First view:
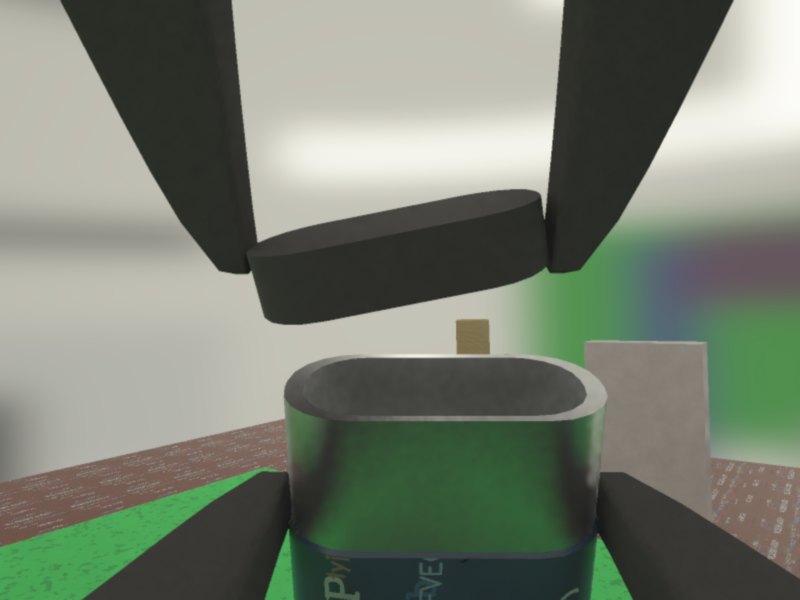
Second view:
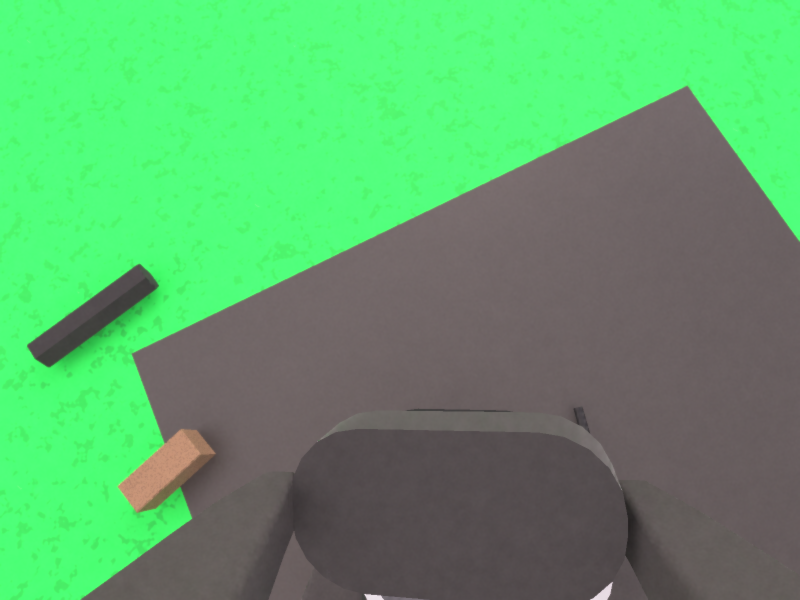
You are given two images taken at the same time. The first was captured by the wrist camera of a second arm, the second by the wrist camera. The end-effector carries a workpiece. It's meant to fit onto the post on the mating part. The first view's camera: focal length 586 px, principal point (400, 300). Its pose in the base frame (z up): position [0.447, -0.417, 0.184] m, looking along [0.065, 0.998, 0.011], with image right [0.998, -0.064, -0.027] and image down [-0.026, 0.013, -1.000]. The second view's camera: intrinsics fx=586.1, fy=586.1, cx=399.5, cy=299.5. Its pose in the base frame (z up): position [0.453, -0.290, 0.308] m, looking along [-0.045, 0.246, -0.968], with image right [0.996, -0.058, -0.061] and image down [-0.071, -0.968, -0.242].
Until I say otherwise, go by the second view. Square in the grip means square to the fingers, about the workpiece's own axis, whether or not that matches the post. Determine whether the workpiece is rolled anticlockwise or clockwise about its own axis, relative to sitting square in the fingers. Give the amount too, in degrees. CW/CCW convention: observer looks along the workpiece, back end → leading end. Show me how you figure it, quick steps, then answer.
Across its leading end, its midline runs from (317, 481) to (616, 494)
Square in the fingers, that would run from (317, 474) to (616, 502)
So it's rolled about 3° anticlockwise
Final answer: anticlockwise, 3 degrees

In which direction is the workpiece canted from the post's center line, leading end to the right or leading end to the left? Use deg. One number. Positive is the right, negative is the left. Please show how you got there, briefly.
Leading end at (458, 487)
10 mm back along its center line: (451, 508)
If it were straight, that would be at (461, 509)
The difference has a component of 10.3 px to the left
At about 5.69 px/mm, that's 10.3 / 5.69 = 1.8 mm
Its back end leans asin(1.8 / 10) = 10° that way, so its leading end points to the right
Final answer: 10

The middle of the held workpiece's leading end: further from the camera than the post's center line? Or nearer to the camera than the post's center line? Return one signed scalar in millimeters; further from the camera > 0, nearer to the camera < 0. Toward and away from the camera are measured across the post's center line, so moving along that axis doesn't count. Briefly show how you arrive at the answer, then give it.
The second view: leading end at (458, 487), post at (484, 567)
The first view: leading end at (405, 283), post at (443, 383)
Let g be the gap along the axis, d the offset away from the second view's camera, and s the offset to the right in the second view
s ≈ -2.4 mm
In the second view it looks -14.5 mm out along the axis: 0.47 g + 0.88 d + 0.02 s = -14.5
In the first view it looks 19.8 mm out along the axis: 0.91 g - 0.41 d + 0.11 s = 19.8
Solving: g = 11.8 mm, d = -22.7 mm
Final answer: -22.7

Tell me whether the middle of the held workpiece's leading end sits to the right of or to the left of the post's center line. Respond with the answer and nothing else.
left

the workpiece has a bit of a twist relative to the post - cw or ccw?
ccw
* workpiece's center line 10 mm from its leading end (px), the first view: (395, 236)
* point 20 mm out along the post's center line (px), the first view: (445, 271)
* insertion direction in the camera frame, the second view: [0.04, -0.06, 1.00]
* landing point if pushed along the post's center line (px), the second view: (454, 466)
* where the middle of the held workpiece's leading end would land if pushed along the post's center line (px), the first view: (405, 338)

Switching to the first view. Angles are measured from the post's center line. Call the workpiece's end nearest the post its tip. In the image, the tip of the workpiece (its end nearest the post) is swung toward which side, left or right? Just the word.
right

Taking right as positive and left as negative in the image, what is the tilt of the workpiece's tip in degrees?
10°
